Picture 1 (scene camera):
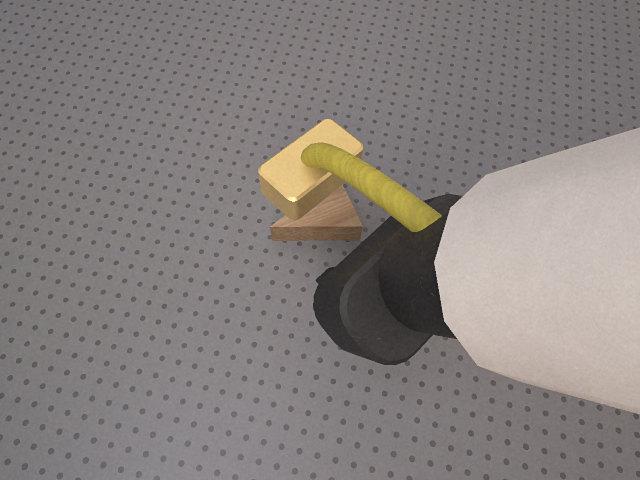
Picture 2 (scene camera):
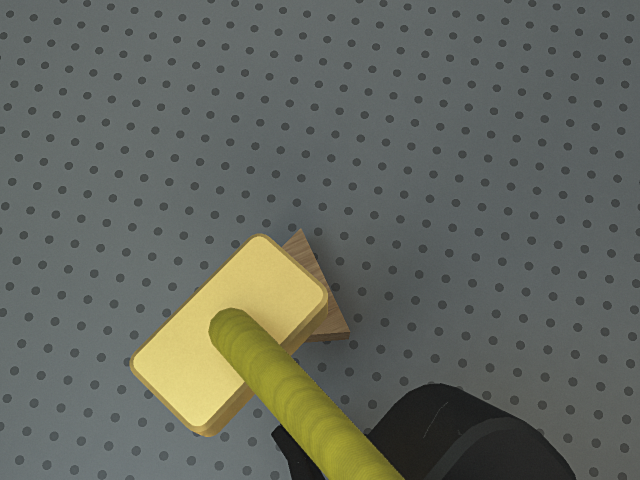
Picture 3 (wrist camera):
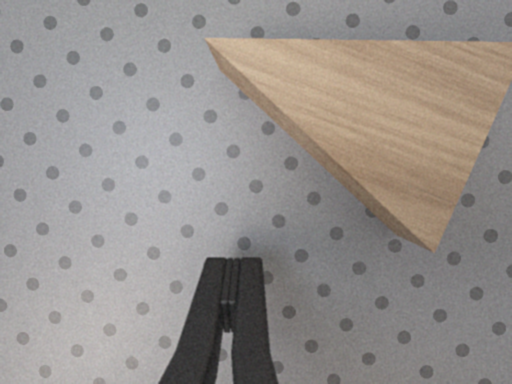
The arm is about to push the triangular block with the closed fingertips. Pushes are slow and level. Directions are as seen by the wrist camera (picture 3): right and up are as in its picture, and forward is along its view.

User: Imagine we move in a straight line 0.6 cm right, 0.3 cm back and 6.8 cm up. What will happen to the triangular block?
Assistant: It slides, and turns clockwise by about 25° (seen from above).

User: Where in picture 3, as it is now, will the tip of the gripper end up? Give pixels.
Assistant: (256, 22)

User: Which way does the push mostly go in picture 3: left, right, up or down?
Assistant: up

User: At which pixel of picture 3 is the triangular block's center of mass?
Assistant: (371, 120)

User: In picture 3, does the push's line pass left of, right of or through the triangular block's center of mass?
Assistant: Left of it

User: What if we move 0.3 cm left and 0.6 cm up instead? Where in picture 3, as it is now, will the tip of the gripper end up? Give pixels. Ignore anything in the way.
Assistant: (222, 250)
